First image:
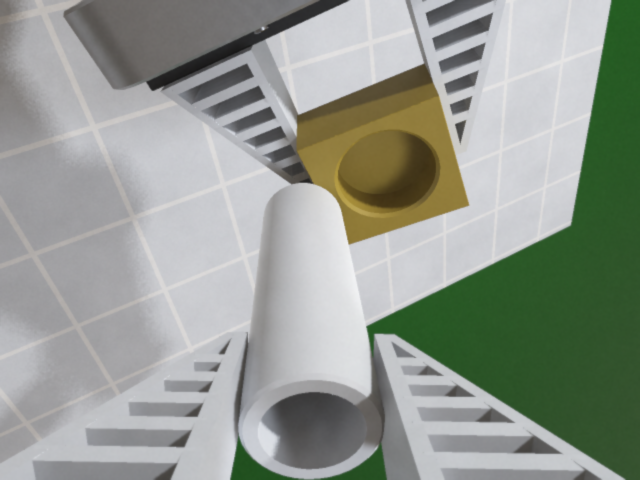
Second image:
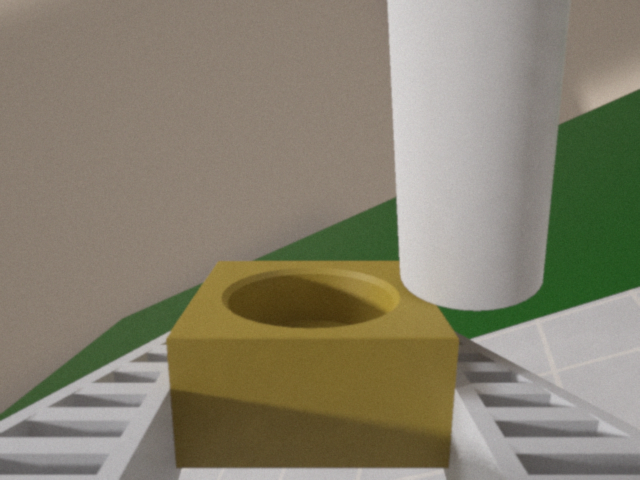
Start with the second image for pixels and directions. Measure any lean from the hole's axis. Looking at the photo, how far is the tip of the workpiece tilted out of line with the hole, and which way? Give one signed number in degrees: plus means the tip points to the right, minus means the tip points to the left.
5°

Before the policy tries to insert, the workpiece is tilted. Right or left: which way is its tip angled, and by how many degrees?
Right, 5 degrees

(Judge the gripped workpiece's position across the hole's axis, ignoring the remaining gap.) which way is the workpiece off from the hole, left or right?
right

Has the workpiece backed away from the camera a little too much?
Yes

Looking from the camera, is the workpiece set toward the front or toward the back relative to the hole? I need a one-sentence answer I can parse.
It is set toward the back.

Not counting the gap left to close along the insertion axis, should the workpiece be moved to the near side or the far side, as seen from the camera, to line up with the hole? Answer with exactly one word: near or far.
near

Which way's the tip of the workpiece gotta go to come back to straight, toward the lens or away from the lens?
Toward

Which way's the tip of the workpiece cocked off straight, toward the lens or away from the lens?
Away
